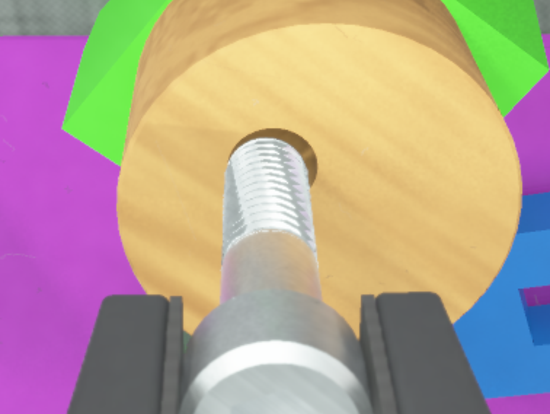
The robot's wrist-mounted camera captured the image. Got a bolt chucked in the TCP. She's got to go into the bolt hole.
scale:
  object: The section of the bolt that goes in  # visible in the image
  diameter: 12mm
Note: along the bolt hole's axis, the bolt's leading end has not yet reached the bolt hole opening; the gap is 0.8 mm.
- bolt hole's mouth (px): (272, 167)
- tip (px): (266, 173)
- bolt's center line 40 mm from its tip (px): (273, 354)
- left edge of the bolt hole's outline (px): (227, 171)
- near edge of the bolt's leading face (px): (263, 136)
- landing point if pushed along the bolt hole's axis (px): (265, 170)
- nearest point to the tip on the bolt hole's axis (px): (272, 171)

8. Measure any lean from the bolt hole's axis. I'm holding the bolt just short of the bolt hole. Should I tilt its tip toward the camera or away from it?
Toward the camera.

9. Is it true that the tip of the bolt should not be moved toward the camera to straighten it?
No

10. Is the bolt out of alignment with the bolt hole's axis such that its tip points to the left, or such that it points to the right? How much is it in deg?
right, 1 degree

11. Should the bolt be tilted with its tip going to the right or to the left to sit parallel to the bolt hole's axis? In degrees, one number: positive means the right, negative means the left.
-1
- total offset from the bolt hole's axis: 1.1 mm
